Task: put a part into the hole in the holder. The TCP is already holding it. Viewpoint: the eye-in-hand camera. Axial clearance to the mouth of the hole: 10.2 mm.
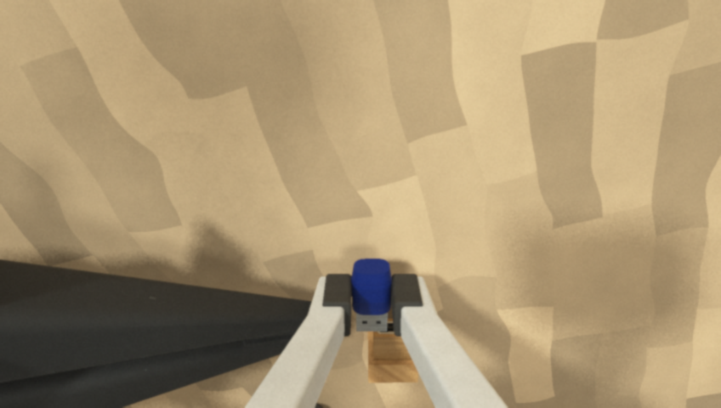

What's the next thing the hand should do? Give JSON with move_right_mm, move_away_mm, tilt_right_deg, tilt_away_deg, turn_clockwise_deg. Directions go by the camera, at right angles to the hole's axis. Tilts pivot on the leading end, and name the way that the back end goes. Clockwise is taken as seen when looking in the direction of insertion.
{"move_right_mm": 9.1, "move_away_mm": 8.7, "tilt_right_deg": 0, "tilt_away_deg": 0, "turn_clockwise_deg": 0}
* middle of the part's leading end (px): (371, 327)
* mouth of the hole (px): (393, 327)
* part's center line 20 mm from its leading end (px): (371, 292)
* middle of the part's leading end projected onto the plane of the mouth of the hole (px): (371, 343)
